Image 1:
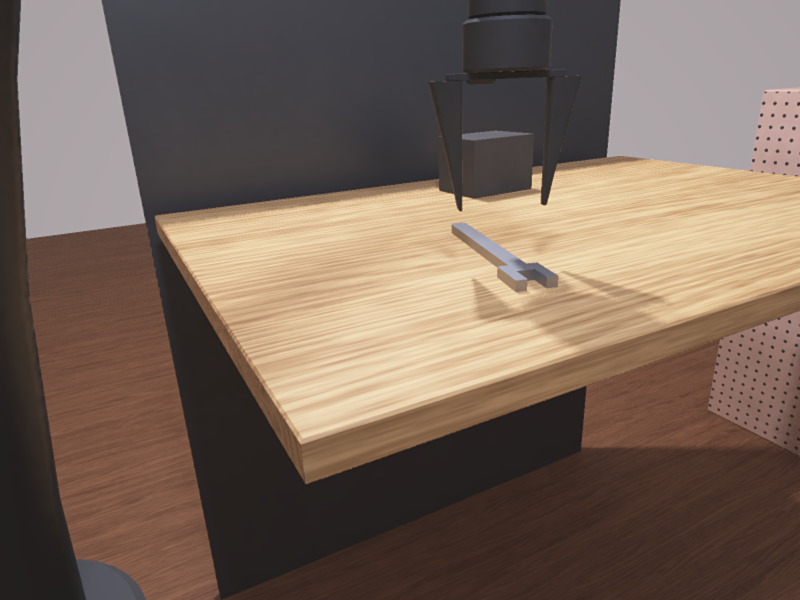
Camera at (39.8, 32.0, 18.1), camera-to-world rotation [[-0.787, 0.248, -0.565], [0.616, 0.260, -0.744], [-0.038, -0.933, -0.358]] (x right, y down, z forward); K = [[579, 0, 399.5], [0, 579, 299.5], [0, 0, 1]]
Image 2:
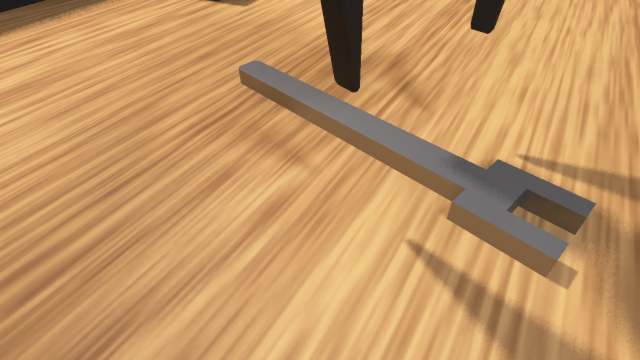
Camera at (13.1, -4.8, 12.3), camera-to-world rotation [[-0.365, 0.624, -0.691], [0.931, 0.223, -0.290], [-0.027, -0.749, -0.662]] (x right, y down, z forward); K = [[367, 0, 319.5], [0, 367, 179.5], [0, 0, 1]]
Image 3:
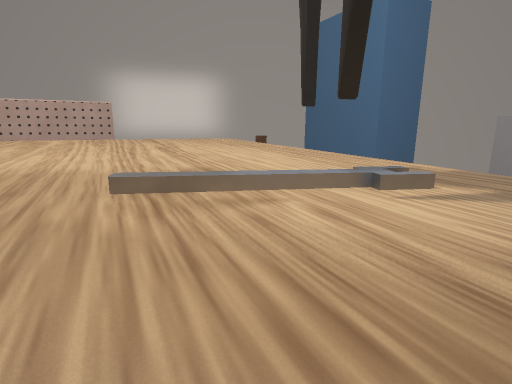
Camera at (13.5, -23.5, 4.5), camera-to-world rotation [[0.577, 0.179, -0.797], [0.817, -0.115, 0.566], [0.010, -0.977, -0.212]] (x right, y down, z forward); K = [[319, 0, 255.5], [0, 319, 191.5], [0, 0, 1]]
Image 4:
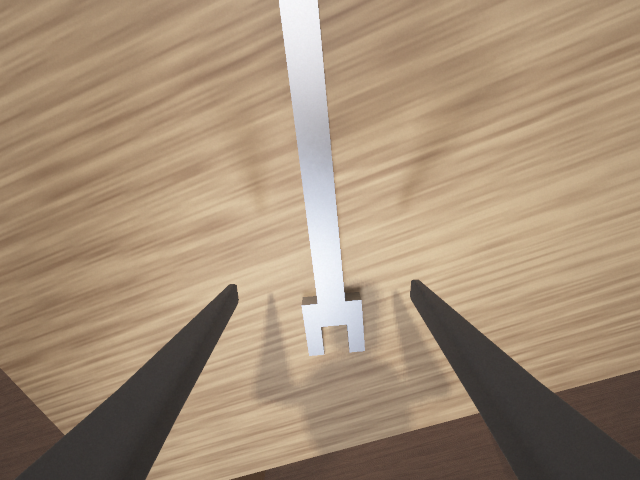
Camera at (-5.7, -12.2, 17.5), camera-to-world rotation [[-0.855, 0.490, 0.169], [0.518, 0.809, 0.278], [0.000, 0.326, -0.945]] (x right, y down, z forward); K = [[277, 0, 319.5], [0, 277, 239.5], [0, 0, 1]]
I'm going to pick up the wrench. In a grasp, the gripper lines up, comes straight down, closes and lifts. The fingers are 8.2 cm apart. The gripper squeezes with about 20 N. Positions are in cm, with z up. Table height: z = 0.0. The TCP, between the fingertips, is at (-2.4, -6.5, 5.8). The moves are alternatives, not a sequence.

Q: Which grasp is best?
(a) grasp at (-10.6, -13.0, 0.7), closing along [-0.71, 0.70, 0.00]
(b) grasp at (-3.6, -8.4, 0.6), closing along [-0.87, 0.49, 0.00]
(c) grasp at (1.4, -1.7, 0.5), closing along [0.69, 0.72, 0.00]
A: (b)
